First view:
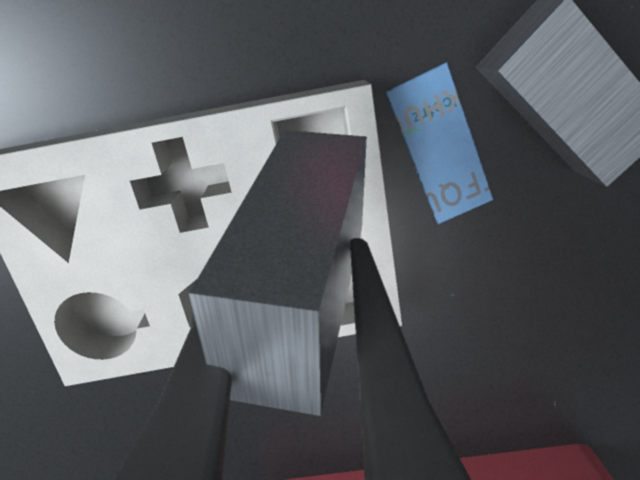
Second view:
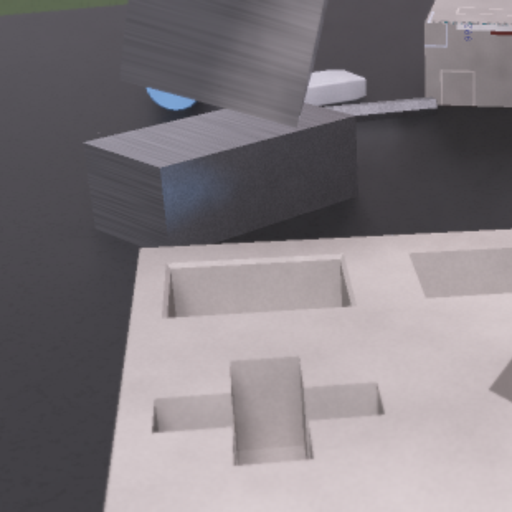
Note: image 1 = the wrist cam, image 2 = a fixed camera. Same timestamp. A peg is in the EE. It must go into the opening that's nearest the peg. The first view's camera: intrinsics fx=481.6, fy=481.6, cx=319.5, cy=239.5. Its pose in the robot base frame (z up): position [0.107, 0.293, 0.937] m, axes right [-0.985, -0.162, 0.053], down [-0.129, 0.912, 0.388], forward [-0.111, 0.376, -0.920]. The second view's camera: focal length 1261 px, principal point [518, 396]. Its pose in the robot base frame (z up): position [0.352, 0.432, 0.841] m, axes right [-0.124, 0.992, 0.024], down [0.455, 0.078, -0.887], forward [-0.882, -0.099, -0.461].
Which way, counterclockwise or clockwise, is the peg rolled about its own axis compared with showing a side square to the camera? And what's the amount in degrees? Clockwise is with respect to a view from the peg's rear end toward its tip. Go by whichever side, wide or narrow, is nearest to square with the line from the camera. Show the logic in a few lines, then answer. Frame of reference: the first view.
Across its tip, its midline runs from [287, 178] to [364, 185]
Square to the camera, that would run from [288, 168] to [362, 195]
So it's rolled about 17° counterclockwise
Final answer: 17° counterclockwise
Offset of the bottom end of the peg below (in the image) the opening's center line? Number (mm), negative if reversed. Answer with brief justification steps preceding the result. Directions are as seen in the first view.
Tip at [325, 181], opening at [317, 161]
Gap along the axis ≈ 48.5 mm
Pushed straight in, it lands at [318, 151]
Its miss has a component of 10.1 px toward the top of the picture
Scale that way ≈ 2.25 px/mm
Offset = 10.1 / 2.25 = 4.5 mm
Final answer: -4.5
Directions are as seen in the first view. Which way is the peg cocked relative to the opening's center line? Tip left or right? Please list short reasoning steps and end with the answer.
Tip at [325, 181]
50 mm back along its center line: [289, 279]
If it were straight, that would be at [337, 237]
The difference has a component of 47.9 px left
At about 3.88 px/mm, that's 47.9 / 3.88 = 12.3 mm
Its rear end leans asin(12.3 / 50) = 14° that way, so its tip points right
Final answer: Right
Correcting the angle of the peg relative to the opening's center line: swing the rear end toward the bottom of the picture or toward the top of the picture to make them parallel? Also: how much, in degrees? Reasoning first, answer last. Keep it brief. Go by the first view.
Tip at [325, 181]
50 mm back along its center line: [289, 279]
If it were straight, that would be at [337, 237]
The difference has a component of 46.3 px toward the bottom of the picture
At about 3.51 px/mm, that's 46.3 / 3.51 = 13.2 mm
Its rear end leans asin(13.2 / 50) = 15° that way, so its tip points toward the top of the picture
Final answer: 15° up
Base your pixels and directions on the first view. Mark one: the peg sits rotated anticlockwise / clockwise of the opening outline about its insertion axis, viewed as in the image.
clockwise
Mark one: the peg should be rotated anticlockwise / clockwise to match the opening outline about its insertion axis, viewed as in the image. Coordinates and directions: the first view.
anticlockwise
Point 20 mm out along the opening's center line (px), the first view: [319, 173]
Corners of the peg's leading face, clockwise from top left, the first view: [284, 129], [366, 136], [362, 228], [290, 220]
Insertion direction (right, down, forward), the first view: [-0.05, -0.39, 0.92]
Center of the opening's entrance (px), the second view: [258, 284]
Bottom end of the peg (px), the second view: [221, 73]
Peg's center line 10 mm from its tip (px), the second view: [228, 31]
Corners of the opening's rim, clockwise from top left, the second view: [170, 264], [339, 255], [352, 304], [166, 316]
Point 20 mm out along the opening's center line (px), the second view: [251, 201]
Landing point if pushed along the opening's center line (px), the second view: [239, 283]
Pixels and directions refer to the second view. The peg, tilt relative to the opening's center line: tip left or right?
Left
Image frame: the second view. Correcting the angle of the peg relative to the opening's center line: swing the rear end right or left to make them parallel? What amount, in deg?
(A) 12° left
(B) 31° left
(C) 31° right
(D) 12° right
A
